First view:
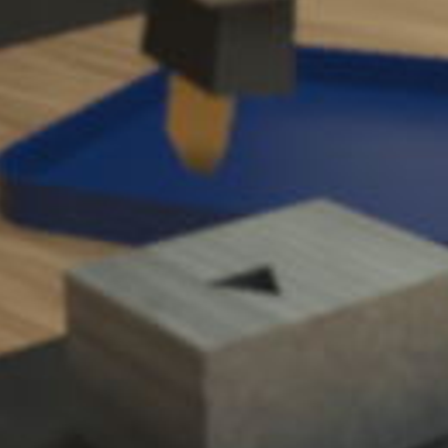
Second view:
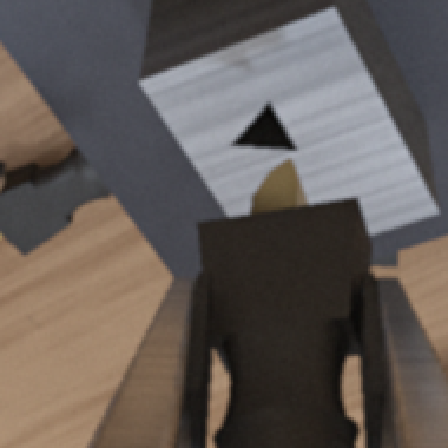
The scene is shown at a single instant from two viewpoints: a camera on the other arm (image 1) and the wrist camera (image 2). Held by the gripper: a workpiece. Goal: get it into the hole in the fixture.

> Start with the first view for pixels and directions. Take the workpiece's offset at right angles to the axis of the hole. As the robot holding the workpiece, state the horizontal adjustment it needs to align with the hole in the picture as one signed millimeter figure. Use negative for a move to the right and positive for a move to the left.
-4.5 mm
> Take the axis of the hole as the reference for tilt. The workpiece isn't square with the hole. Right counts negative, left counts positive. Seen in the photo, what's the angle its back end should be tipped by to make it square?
6°
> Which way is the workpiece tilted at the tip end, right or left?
Left
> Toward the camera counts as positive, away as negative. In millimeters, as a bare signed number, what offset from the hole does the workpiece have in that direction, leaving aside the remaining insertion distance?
-1.5
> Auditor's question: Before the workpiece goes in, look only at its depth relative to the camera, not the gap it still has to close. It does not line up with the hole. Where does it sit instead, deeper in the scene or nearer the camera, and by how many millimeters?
Deeper in the scene, 1.5 mm
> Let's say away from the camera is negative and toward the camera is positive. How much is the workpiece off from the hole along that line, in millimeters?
-1.5 mm
